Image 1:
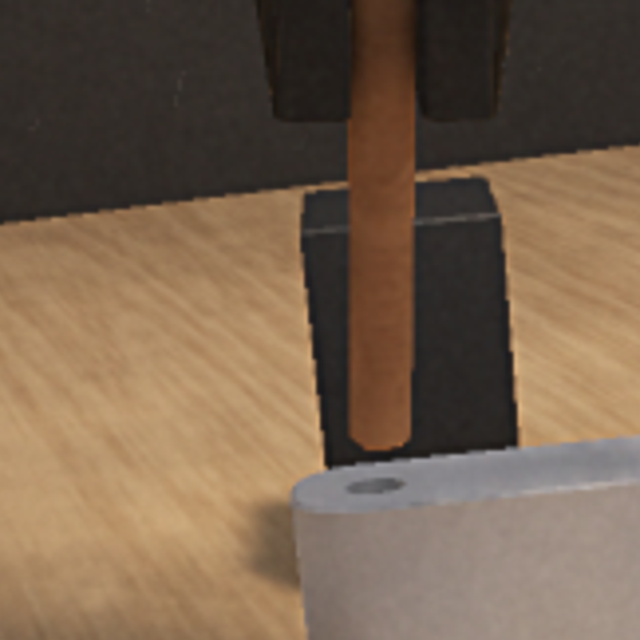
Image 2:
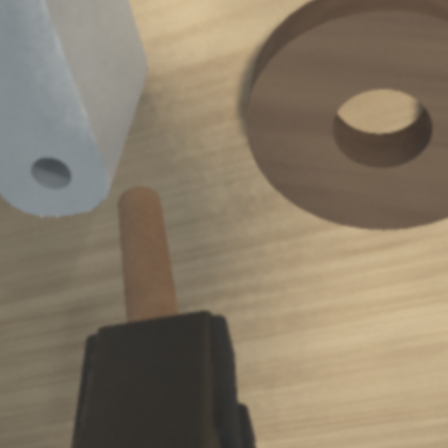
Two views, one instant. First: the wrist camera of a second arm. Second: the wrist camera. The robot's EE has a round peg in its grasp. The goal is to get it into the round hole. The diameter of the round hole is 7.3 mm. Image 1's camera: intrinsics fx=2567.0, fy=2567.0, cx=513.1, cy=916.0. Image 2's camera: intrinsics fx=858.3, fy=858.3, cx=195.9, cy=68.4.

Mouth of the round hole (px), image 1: (374, 486)
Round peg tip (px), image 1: (380, 438)
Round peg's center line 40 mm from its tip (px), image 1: (381, 96)
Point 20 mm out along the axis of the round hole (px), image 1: (357, 321)
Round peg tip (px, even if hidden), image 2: (138, 201)
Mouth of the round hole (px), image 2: (51, 173)
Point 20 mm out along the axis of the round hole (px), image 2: (16, 256)
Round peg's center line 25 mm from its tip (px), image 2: (151, 306)
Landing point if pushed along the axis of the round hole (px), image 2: (150, 161)
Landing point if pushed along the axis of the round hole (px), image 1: (389, 524)
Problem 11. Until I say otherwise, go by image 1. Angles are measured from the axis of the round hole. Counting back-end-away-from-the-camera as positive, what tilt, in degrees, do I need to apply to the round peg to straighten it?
16 degrees
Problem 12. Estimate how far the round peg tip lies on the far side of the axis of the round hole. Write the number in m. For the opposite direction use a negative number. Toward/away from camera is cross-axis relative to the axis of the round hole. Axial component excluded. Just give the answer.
-0.0183
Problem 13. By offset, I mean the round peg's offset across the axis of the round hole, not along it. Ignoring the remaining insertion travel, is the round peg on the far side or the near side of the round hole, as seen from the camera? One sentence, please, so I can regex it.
It is on the near side.
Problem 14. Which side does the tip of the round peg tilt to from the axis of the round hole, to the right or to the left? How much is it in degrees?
Left, 5°
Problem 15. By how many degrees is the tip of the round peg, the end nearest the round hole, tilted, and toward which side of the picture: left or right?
5° to the left
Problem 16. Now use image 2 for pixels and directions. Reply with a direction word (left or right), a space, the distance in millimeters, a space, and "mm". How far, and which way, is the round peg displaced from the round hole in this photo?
right 15.4 mm
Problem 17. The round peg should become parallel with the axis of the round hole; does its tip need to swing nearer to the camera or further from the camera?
Nearer
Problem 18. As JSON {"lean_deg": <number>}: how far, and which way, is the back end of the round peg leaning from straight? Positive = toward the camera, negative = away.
{"lean_deg": 13}
